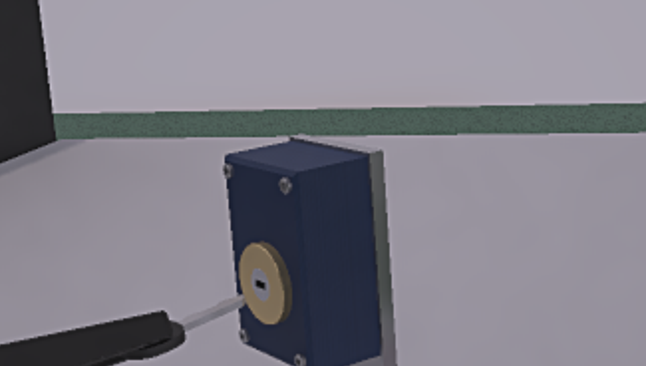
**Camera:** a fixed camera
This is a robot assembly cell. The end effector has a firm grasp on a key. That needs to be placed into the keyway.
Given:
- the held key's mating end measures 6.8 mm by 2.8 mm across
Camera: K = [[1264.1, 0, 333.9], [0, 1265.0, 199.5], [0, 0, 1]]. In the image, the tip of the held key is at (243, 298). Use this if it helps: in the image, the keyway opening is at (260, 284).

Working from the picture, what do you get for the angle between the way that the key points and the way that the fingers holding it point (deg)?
7.1

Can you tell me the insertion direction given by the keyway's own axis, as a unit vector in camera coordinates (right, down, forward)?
[0.81, -0.20, 0.55]

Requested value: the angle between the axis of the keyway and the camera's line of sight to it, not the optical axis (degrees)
60.8

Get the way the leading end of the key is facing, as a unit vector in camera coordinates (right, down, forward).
[0.77, -0.31, 0.55]

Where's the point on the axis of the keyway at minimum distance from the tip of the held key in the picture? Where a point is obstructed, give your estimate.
(241, 289)

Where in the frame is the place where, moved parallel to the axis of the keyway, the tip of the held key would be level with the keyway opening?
(262, 293)

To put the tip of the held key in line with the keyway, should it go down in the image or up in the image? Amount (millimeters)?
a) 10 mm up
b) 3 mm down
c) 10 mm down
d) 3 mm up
d

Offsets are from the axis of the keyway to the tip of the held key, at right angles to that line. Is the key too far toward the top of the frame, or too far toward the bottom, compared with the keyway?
Too far toward the bottom

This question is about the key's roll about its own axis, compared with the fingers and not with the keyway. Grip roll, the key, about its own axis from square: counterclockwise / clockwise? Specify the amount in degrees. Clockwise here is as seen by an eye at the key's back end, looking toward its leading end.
Unclear from this view: probably between 59.0° clockwise and 8.0° clockwise. A closer look or another angle would help.

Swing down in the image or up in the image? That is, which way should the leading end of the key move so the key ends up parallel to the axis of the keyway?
down

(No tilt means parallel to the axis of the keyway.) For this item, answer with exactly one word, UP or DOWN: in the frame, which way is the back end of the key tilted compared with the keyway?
DOWN

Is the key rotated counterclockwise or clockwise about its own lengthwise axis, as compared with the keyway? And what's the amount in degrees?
Hard to tell from this view: somewhere between 30.0° clockwise and 21.0° counterclockwise. A closer look or another angle would help.

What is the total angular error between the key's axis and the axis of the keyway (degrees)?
7.1
